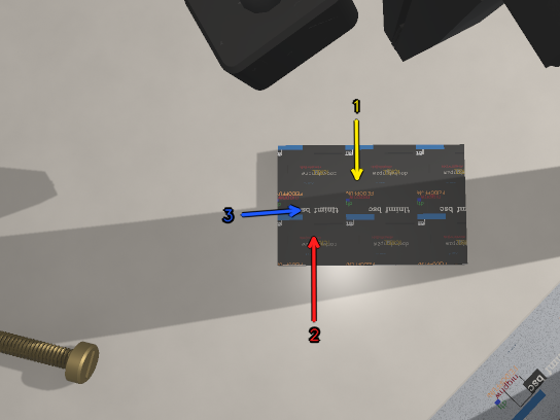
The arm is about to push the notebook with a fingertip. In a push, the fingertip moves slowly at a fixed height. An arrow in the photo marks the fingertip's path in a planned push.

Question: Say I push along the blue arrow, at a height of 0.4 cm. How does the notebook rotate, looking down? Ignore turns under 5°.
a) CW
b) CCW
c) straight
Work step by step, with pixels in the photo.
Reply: The push goes from (242, 214) to (298, 210).
In the photo, it goes mostly right.
The center of mass is at (371, 205).
The push's line passes through the center of mass.
Pushing right, through the center of mass, slides it with almost no turn.
Answer: c
